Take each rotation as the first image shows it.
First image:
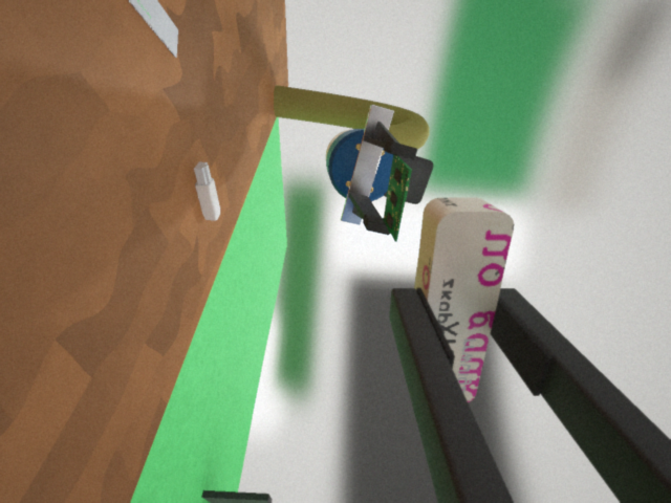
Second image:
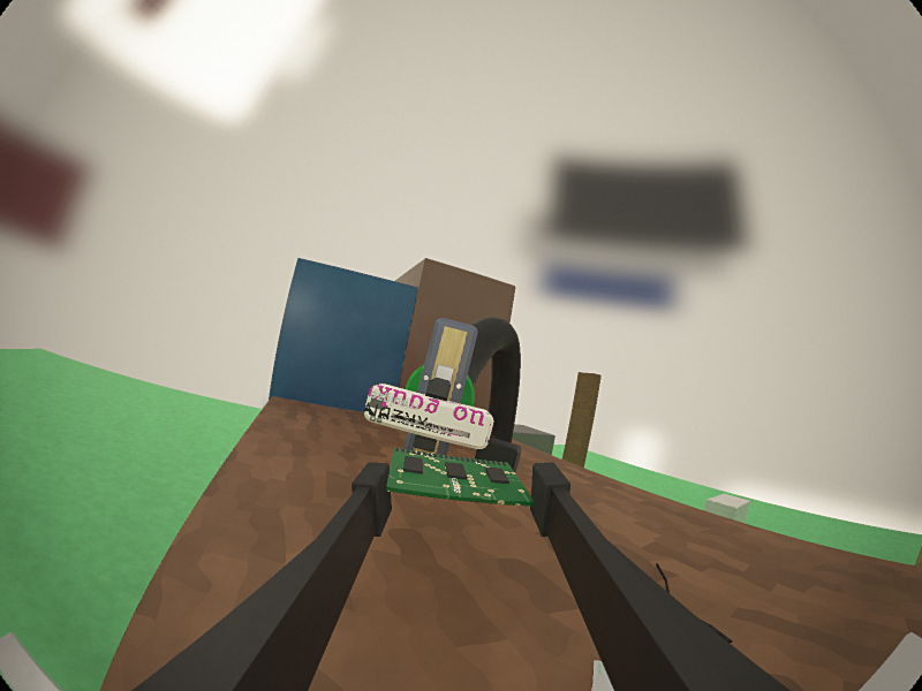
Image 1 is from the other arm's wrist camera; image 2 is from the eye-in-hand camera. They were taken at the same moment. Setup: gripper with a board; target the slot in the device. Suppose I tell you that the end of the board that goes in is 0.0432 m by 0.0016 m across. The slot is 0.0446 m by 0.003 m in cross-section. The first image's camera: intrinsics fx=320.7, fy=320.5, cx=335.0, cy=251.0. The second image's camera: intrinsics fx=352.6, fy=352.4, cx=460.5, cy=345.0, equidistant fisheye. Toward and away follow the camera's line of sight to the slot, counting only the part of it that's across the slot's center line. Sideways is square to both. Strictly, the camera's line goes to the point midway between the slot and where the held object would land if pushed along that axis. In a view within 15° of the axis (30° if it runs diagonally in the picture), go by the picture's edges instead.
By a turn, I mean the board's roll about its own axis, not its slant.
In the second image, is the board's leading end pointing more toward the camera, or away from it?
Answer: away

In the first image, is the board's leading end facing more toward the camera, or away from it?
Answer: toward

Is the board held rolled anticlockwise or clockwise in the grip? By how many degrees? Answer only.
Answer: 10.3° anticlockwise
